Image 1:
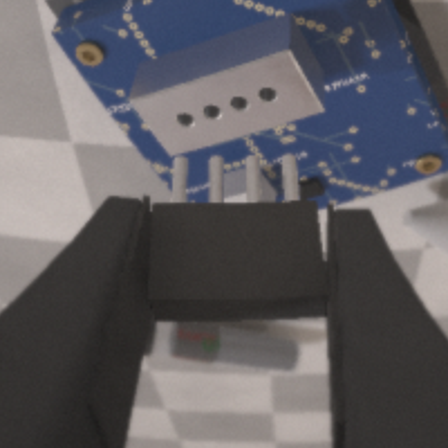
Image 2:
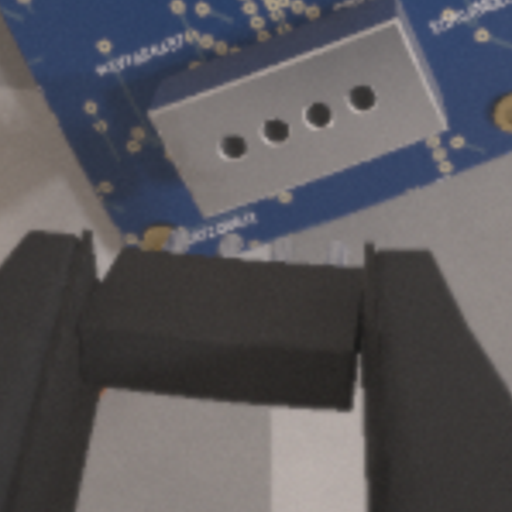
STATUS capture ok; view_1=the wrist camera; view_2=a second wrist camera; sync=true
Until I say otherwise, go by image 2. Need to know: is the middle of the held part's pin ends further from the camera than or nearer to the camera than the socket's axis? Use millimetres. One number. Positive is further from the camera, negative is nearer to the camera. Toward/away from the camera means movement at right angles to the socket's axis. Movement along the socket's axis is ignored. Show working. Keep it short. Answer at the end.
Image 2: leading end at (258, 244), socket at (297, 124)
Image 1: leading end at (234, 159), socket at (225, 108)
Let g be the gap along the axis, d the offset away from image 2's camera, and s the offset to the right in image 2
s ≈ -2.4 mm
In image 2 it looks 12.1 mm out along the axis: 0.42 g + 0.91 d + 0.02 s = 12.1
In image 1 it looks 7.1 mm out along the axis: 0.68 g - 0.73 d + 0.02 s = 7.1
Solving: g = 16.6 mm, d = 5.7 mm
Final answer: 5.7
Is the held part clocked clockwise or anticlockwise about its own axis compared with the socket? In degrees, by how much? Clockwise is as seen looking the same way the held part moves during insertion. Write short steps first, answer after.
Across its leading end, its midline runs from (171, 236) to (347, 250)
Matched to the socket, that would run from (180, 269) to (339, 216)
So it's rolled about 25° clockwise
Final answer: clockwise, 25 degrees
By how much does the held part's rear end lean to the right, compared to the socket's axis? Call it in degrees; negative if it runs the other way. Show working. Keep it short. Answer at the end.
Leading end at (258, 244)
20 mm back along its center line: (221, 346)
If it were straight, that would be at (241, 367)
The difference has a component of 21.9 px to the left
At about 12.65 px/mm, that's 21.9 / 12.65 = 1.7 mm
Its rear end leans asin(1.7 / 20) = 5° that way, so its leading end points to the right
Final answer: -5
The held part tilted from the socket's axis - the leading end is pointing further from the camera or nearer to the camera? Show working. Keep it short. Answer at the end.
Leading end at (258, 244)
20 mm back along its center line: (221, 346)
If it were straight, that would be at (241, 367)
The difference has a component of 16.8 px nearer to the camera
At about 9.61 px/mm, that's 16.8 / 9.61 = 1.7 mm
Its rear end leans asin(1.7 / 20) = 5° that way, so its leading end points further from the camera
Final answer: further
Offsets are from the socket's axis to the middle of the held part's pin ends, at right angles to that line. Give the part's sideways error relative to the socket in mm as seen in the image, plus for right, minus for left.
-2.4 mm
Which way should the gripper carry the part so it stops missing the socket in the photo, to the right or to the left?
It should carry it to the right.
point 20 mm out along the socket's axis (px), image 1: (214, 202)
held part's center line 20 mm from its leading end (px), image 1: (238, 284)
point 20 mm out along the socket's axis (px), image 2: (287, 214)
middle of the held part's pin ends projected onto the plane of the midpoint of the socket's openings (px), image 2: (269, 168)
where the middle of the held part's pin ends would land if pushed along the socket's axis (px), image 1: (242, 84)
